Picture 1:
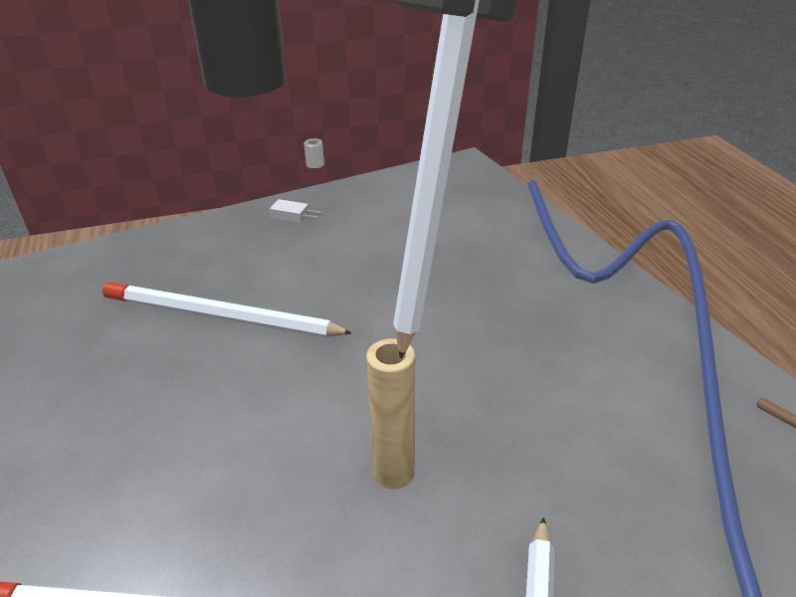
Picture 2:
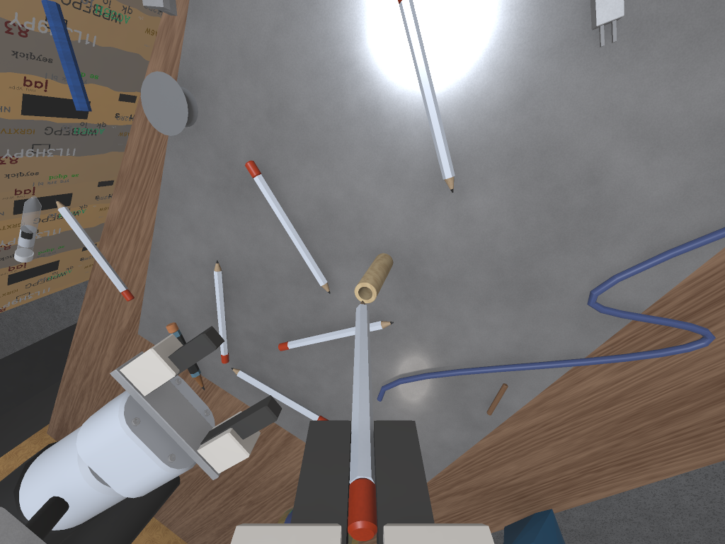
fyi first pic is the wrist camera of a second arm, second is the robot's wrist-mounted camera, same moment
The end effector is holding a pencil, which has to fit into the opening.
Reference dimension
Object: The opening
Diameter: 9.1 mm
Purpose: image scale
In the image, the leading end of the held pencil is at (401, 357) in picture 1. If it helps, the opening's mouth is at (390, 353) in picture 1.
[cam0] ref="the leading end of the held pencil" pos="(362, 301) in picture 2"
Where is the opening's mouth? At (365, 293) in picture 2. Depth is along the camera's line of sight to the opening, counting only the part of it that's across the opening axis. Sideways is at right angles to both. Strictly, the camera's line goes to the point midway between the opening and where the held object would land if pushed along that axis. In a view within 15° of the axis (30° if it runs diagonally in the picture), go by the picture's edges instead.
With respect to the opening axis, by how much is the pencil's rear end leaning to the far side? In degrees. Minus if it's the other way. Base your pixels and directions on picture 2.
-7

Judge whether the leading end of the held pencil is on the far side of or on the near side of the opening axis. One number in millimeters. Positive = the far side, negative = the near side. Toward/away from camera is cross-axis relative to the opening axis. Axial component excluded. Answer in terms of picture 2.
5

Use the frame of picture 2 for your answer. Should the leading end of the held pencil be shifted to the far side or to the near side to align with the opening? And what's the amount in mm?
5 mm to the near side

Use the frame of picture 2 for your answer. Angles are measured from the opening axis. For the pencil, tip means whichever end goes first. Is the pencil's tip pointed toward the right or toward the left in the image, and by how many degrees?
Toward the left, 14°

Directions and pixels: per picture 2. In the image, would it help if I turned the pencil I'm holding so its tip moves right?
Yes

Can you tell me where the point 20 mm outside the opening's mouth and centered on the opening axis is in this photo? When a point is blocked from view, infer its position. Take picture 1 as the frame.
(389, 301)

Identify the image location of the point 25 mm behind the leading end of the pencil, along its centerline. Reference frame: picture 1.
(414, 279)

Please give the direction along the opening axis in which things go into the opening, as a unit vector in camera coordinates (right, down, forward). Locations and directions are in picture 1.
[0.01, 0.79, 0.61]

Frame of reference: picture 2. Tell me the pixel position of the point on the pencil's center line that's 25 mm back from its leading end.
(362, 323)

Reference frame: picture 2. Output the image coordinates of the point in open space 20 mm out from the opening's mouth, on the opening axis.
(355, 309)

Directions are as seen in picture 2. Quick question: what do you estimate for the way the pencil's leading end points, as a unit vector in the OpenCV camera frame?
[0.00, -0.39, 0.92]

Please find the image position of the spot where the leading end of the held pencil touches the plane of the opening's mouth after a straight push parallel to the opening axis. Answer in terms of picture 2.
(363, 299)

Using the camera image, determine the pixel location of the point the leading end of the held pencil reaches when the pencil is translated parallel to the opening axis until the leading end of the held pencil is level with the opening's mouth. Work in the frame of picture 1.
(401, 362)

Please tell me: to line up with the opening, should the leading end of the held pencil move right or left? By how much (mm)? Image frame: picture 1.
3 mm left

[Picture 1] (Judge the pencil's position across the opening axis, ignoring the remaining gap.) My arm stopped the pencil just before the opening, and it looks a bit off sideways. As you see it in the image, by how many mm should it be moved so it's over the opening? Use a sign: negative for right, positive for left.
+3 mm
